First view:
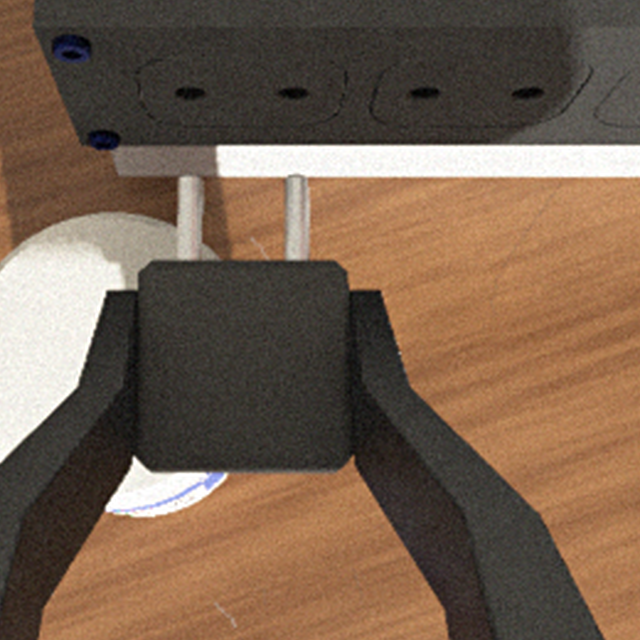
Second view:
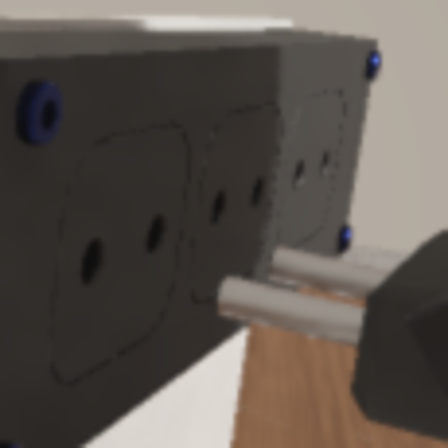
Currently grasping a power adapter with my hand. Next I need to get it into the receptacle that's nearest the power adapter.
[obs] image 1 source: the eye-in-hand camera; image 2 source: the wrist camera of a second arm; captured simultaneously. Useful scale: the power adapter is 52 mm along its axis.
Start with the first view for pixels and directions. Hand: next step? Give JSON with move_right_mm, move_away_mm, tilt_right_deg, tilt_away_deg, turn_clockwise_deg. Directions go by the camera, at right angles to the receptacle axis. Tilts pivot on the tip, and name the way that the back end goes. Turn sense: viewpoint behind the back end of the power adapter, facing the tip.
{"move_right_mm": -0.3, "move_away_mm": -0.3, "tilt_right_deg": 0, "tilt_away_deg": 0, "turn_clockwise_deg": 0}
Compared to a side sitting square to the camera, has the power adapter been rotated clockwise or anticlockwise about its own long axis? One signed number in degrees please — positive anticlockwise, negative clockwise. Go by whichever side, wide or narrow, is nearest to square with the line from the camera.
0
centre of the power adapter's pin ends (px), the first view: (243, 177)
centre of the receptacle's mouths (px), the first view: (241, 94)
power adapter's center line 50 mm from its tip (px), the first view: (243, 458)
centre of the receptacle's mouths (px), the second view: (126, 247)
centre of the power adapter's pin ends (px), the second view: (248, 277)
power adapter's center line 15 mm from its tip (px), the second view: (372, 306)
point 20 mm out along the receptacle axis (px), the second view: (278, 283)
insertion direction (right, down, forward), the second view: [-0.88, -0.19, 0.44]
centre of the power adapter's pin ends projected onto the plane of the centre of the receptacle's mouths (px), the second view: (127, 249)
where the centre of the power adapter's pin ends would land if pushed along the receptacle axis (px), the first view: (243, 94)
